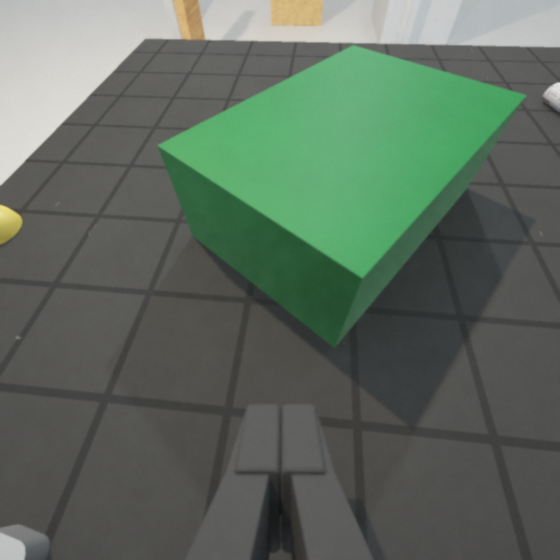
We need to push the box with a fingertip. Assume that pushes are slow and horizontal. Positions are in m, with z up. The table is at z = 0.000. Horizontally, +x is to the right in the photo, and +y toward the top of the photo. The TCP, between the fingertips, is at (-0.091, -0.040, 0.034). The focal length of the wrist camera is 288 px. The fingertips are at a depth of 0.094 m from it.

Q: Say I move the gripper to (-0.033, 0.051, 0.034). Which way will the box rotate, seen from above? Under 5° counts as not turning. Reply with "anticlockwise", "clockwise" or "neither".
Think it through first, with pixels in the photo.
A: The push goes from (281, 438) to (397, 232).
In the photo, it goes mostly up.
The center of mass is at (345, 171). Projected to the push's height, it's at (346, 167).
The push's line passes right of the center of mass.
Pushing up, right of the center of mass, turns it counterclockwise.
Answer: anticlockwise
